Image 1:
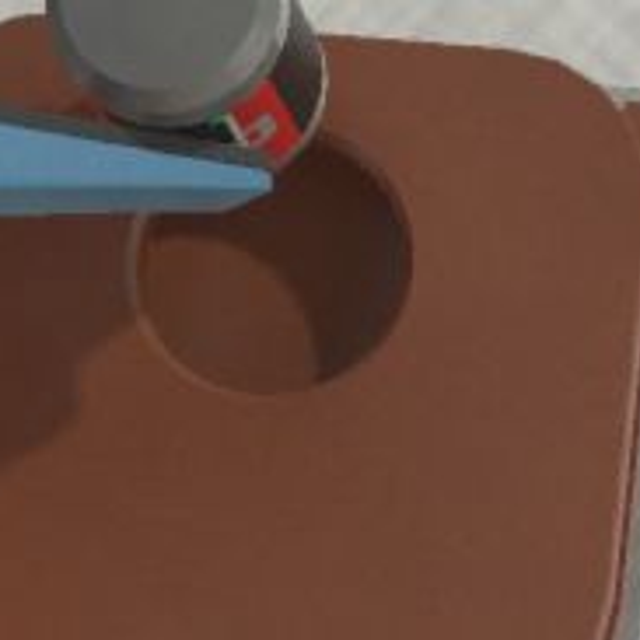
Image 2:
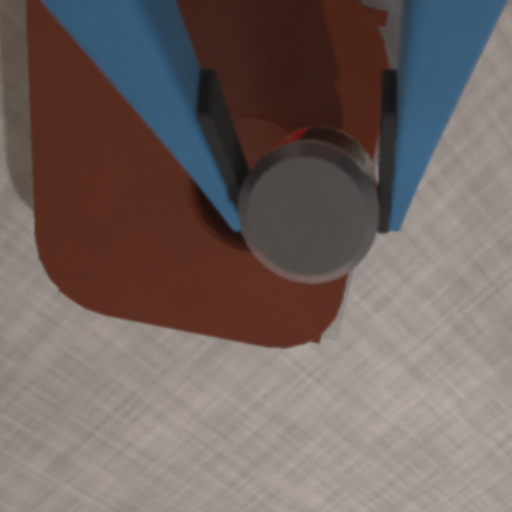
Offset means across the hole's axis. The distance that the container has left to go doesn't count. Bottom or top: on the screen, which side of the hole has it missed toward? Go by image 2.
top
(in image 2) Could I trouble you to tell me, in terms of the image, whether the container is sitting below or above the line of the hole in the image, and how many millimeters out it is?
Above, 2.3 mm
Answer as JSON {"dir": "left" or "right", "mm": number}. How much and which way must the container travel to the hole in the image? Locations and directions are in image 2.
{"dir": "left", "mm": 17.1}
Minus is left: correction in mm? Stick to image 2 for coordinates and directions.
-17.1 mm
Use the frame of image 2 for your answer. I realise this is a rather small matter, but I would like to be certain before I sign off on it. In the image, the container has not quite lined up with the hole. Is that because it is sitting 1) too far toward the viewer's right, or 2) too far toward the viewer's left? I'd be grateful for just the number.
1
